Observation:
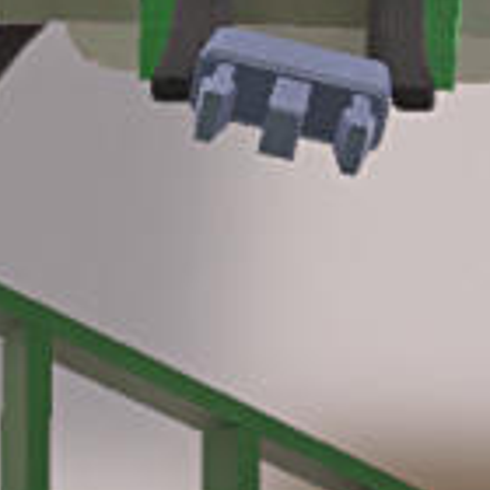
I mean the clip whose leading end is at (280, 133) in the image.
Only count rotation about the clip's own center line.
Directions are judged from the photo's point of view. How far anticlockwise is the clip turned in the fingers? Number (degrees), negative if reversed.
-10.8
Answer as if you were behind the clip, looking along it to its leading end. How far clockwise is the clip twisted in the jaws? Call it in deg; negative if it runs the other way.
-10.8
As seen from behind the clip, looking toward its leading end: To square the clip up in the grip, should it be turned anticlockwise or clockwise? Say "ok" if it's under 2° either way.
clockwise
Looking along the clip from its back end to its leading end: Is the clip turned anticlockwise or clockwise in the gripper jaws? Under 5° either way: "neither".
anticlockwise
